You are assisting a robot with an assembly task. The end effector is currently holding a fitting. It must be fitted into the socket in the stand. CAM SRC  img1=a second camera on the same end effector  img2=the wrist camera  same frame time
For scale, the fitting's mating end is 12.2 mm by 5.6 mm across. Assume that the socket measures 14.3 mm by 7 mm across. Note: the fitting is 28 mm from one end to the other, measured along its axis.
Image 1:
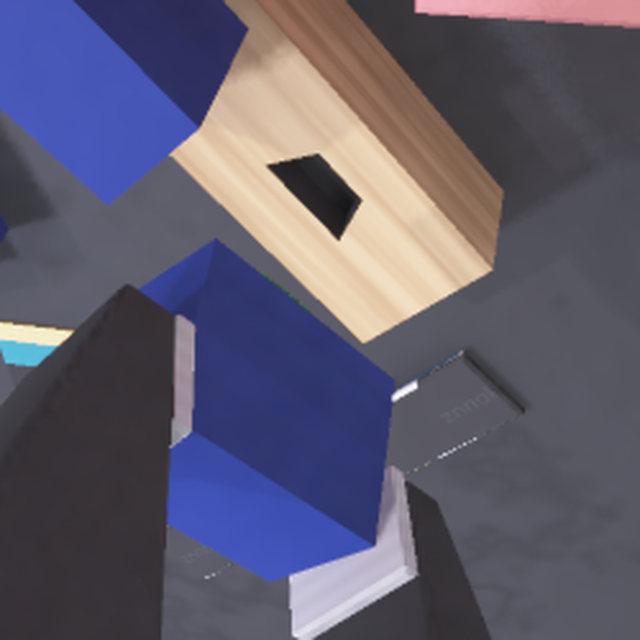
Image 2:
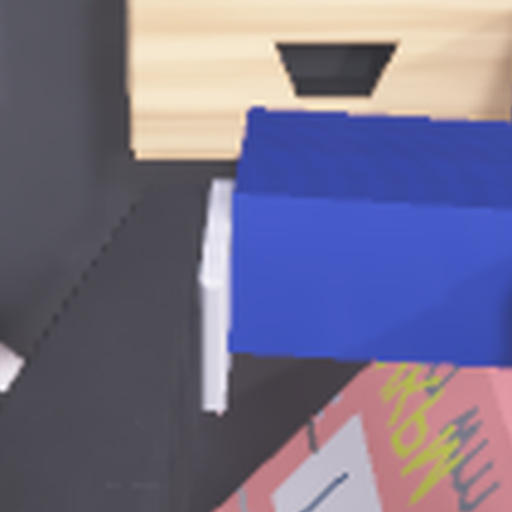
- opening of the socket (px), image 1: (321, 190)
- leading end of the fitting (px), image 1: (270, 300)
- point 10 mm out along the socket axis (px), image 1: (306, 237)
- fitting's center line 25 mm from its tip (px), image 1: (231, 486)
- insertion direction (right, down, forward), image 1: [0.17, -0.75, 0.64]
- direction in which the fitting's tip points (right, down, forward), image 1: [0.12, -0.84, 0.52]
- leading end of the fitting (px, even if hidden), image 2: (382, 166)
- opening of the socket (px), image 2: (335, 70)
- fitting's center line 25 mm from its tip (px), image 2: (381, 270)
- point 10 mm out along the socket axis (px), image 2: (346, 107)
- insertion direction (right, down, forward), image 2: [-0.12, -0.52, 0.85]
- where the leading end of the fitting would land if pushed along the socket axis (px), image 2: (352, 70)
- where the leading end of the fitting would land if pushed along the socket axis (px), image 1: (311, 180)

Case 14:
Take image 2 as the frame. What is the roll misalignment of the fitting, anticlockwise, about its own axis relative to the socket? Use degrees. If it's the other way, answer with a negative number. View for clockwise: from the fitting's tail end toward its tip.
-1

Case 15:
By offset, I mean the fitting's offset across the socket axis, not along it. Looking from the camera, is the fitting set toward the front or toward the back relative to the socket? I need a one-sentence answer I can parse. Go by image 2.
It is set toward the back.

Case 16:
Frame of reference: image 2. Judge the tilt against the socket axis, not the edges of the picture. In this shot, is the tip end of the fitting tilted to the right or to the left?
It's tilted to the right.

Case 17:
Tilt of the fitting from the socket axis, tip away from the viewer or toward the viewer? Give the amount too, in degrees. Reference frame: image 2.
away, 6°

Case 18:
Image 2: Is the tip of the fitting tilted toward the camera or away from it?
away
